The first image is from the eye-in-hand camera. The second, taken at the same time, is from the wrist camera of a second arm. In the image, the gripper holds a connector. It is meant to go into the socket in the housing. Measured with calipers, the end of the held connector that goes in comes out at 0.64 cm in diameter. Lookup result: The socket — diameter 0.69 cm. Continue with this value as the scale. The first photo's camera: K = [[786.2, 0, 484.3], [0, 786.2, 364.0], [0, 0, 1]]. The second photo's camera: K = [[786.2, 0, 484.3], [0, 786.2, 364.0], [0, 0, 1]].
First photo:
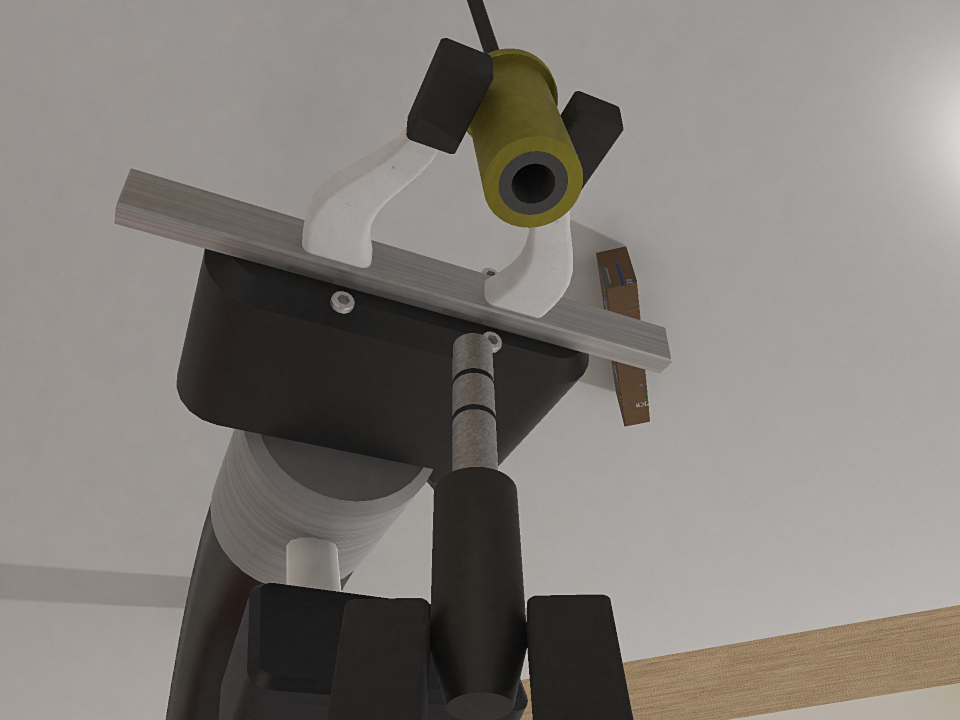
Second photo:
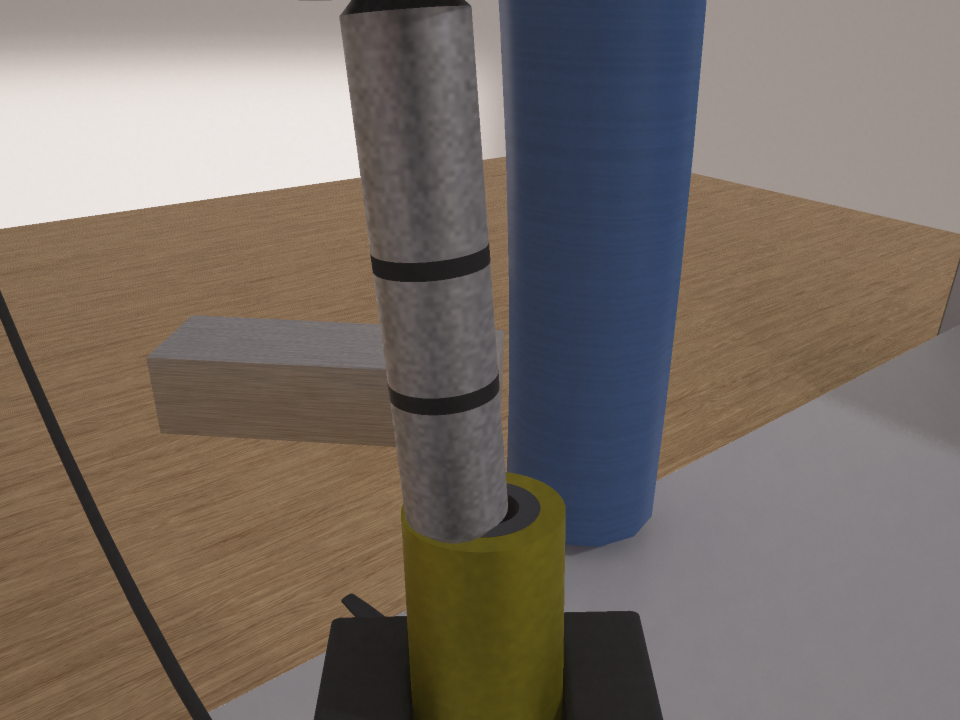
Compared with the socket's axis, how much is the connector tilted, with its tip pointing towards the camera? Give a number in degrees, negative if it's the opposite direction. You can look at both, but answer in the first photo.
1

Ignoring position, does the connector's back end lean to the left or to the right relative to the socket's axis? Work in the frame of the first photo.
Left

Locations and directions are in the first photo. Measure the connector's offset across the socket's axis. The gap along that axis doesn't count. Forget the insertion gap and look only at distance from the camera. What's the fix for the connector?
Move it toward the camera.

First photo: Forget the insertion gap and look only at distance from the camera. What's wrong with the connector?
Too far from the camera.
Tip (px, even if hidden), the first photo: x=472, y=343
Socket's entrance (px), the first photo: x=533, y=183
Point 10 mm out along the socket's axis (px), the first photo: x=543, y=216
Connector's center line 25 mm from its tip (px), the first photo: x=474, y=464
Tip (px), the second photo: x=457, y=522
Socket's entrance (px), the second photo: x=483, y=507
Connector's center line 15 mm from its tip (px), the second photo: x=434, y=291
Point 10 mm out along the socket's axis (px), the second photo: x=481, y=411
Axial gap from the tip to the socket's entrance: 12 mm
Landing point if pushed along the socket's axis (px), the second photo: x=463, y=684
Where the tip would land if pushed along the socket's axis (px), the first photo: x=465, y=299

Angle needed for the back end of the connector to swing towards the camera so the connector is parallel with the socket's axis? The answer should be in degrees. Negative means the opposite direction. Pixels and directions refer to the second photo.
-4

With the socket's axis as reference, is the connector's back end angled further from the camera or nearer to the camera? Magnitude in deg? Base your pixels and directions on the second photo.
Nearer, 4 degrees
